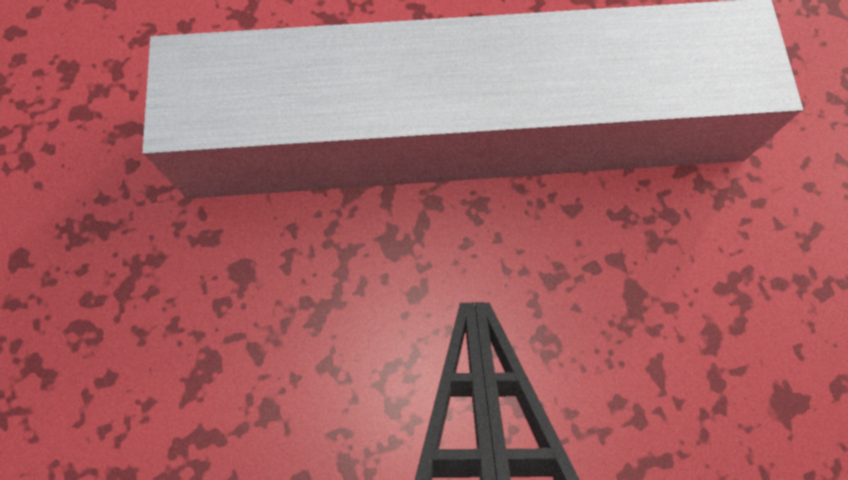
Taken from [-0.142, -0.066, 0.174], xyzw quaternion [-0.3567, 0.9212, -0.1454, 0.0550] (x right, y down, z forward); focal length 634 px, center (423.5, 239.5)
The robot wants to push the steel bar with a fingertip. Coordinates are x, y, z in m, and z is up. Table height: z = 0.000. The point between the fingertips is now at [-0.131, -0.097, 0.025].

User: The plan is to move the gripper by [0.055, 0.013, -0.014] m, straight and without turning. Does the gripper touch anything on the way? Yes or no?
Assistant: No

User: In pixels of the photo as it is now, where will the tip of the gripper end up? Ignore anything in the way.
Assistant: [286, 219]

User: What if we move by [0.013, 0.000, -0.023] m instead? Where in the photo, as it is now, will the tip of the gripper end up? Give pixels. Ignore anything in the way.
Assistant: [433, 296]
